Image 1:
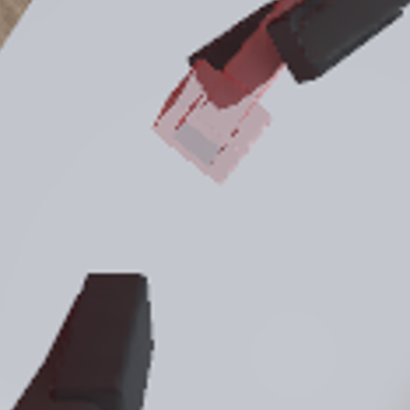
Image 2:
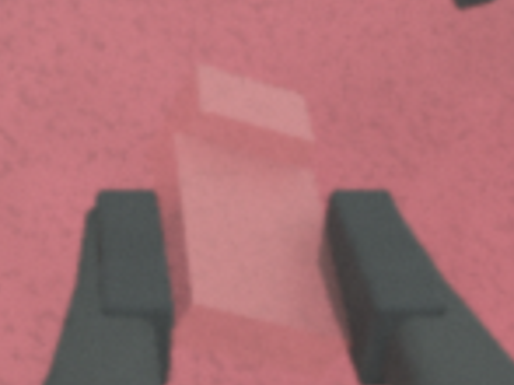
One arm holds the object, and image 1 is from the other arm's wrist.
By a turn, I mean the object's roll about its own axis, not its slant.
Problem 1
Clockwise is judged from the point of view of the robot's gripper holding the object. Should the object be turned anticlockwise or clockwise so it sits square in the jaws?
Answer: Anticlockwise

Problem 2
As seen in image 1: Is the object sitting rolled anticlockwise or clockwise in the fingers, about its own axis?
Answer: Anticlockwise
